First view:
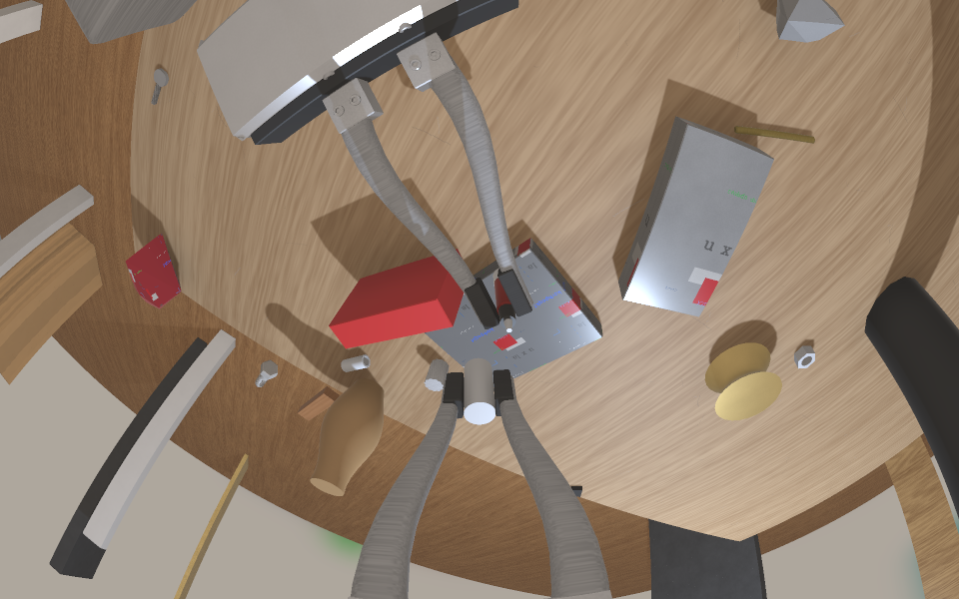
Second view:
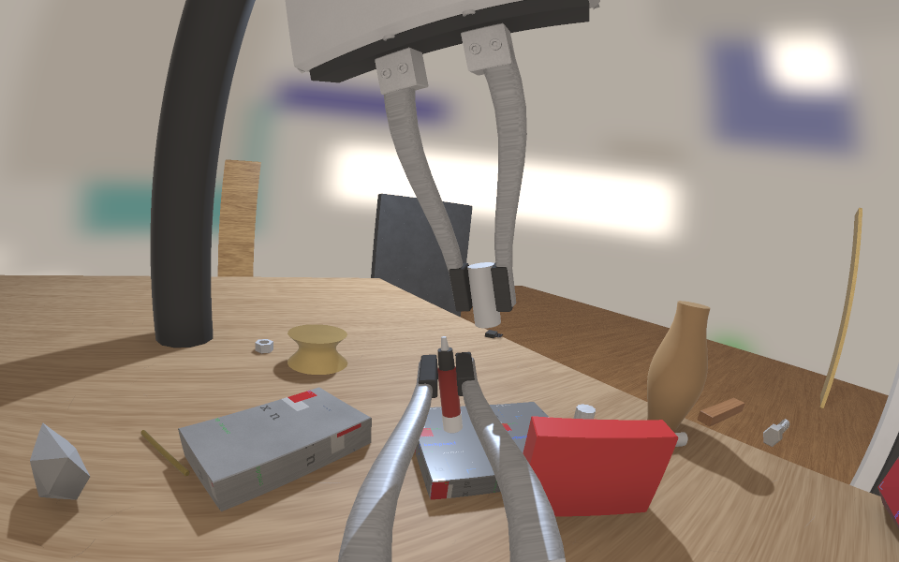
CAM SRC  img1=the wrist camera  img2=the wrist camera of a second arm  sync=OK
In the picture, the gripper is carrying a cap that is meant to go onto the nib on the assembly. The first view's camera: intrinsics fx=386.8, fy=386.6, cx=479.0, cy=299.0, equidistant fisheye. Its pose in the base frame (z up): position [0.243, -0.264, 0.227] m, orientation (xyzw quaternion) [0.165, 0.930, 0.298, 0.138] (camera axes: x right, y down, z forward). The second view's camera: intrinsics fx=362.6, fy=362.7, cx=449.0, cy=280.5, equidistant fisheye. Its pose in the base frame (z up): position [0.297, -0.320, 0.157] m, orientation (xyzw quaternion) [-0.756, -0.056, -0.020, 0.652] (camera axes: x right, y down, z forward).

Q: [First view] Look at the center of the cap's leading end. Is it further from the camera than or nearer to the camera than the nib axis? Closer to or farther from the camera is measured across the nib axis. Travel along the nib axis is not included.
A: further
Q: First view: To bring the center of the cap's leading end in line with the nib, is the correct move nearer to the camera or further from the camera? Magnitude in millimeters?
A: 20 mm nearer
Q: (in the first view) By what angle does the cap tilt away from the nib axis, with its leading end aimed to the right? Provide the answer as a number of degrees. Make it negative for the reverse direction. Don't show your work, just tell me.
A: -1
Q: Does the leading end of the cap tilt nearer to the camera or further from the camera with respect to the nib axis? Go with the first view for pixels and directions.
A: further
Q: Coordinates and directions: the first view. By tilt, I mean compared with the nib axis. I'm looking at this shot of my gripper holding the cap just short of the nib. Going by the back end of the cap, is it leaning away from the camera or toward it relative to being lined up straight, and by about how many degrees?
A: Toward the camera, 4°
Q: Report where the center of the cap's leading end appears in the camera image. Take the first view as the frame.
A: (478, 368)
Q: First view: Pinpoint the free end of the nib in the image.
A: (509, 330)
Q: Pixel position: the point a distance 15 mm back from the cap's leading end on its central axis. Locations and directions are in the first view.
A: (478, 391)
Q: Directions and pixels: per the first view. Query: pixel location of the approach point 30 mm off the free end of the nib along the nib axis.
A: (515, 382)
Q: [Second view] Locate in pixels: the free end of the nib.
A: (443, 337)
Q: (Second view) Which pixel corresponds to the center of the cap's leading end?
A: (488, 323)
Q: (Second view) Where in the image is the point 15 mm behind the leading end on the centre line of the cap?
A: (484, 293)
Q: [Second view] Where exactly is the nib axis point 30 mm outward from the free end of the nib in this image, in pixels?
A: (437, 268)
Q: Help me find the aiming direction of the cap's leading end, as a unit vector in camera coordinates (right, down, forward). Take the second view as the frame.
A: [0.14, 0.97, 0.21]
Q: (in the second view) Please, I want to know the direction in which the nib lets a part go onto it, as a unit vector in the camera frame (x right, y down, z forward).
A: [0.09, 0.98, 0.15]
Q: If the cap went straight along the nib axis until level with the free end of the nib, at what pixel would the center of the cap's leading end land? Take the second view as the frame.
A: (488, 324)
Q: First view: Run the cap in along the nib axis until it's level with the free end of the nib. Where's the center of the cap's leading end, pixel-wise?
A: (477, 367)
